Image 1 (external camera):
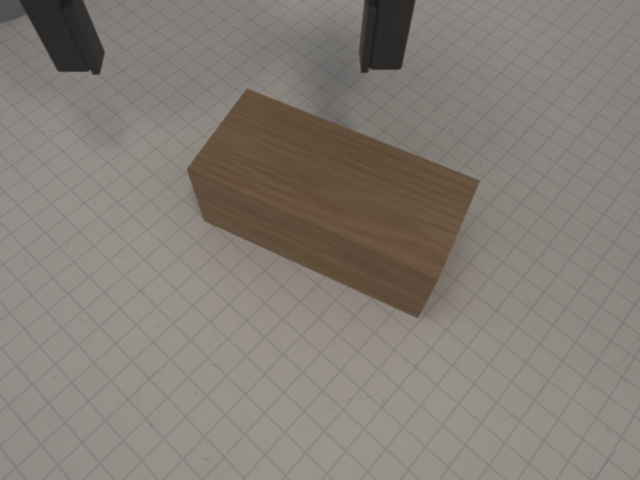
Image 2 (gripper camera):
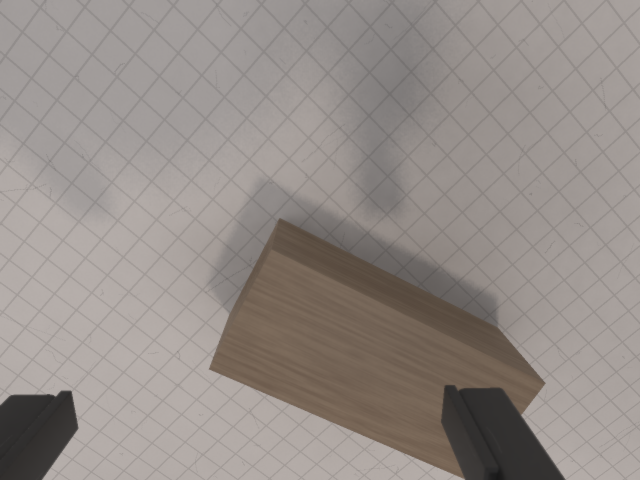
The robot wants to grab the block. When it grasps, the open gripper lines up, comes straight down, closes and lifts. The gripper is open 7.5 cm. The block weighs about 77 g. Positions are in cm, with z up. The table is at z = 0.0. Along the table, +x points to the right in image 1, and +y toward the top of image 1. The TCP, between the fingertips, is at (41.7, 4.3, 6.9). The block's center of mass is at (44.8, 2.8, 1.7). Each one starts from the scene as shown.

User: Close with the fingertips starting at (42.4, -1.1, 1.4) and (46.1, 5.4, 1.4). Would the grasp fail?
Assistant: No.

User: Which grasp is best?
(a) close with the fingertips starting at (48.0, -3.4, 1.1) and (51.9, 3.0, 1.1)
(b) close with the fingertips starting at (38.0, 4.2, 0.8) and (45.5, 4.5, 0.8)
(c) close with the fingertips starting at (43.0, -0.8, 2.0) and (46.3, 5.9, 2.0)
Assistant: (c)

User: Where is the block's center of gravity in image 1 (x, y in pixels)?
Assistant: (331, 202)
